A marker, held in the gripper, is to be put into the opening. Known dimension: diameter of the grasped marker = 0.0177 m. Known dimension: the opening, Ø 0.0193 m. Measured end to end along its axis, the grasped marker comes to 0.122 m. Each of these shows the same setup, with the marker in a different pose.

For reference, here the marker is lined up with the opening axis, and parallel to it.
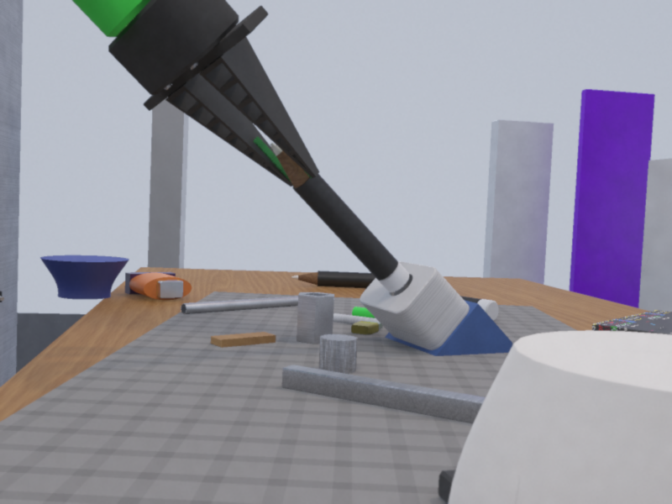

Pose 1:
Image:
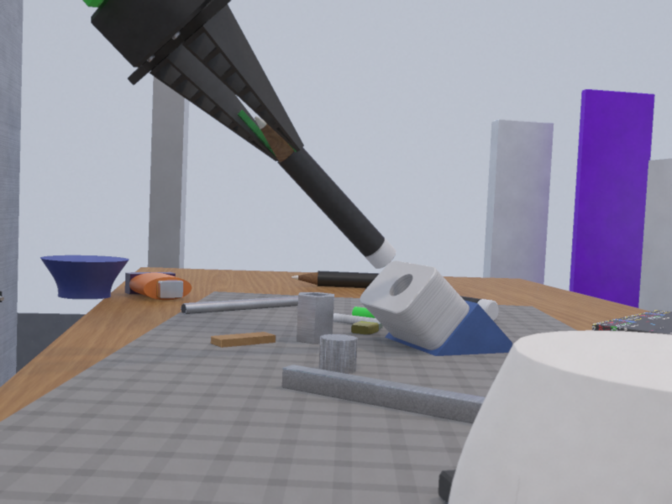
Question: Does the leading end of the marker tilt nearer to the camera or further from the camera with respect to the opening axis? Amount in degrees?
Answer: 0 degrees

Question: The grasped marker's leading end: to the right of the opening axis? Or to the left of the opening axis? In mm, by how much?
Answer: 3.8 mm right

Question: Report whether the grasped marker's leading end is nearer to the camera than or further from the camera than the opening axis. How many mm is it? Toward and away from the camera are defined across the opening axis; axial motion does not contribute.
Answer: 2.4 mm further
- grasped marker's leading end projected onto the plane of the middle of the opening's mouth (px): (404, 279)
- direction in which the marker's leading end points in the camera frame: [0.65, 0.68, 0.34]

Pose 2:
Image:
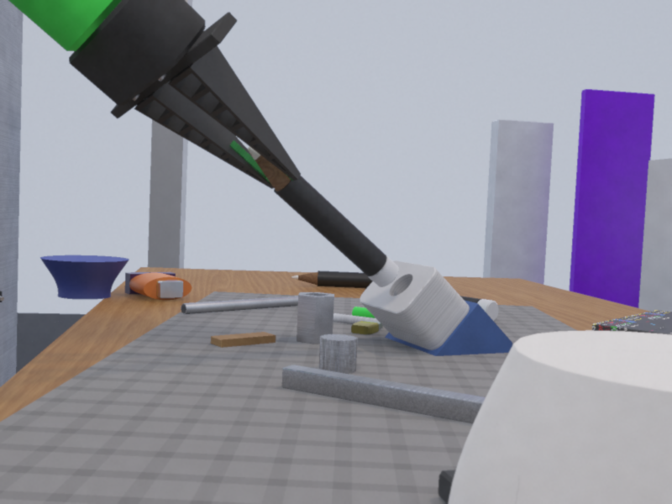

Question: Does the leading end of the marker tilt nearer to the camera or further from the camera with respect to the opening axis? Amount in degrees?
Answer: 4 degrees further

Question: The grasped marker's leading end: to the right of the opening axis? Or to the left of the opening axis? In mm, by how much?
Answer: 2.1 mm left

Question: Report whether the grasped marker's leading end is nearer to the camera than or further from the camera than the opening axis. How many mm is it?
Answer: 5.2 mm nearer
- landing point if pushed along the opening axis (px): (400, 289)
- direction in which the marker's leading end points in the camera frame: [0.68, 0.61, 0.41]
